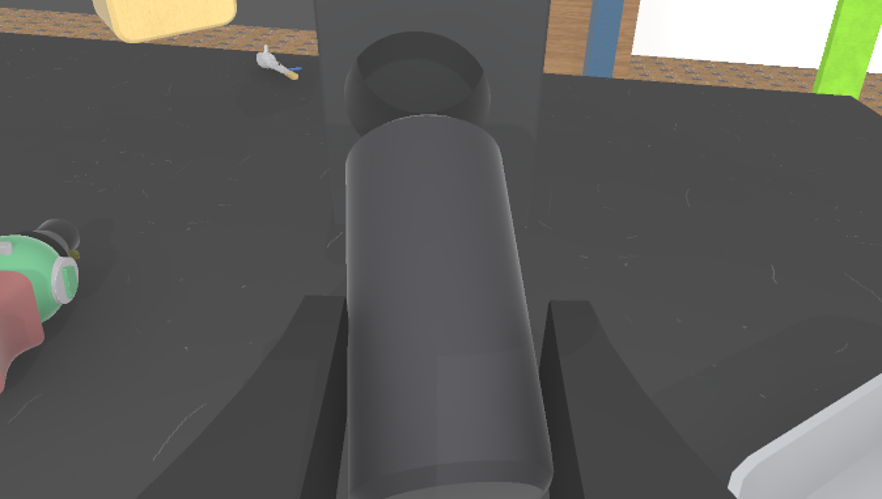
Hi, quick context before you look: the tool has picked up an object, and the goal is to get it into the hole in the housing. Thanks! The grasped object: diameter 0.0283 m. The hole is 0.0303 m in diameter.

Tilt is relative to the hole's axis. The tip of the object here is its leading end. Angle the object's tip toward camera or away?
away
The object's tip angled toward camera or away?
toward
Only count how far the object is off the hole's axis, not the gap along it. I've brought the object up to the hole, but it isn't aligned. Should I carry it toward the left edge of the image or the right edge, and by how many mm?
The left edge, 2.0 mm
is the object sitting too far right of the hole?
yes
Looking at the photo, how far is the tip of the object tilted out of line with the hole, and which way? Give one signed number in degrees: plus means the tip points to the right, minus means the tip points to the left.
-7°
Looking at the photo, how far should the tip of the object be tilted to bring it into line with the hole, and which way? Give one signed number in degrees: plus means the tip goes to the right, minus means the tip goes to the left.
7°
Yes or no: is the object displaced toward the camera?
No
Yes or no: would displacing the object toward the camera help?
Yes
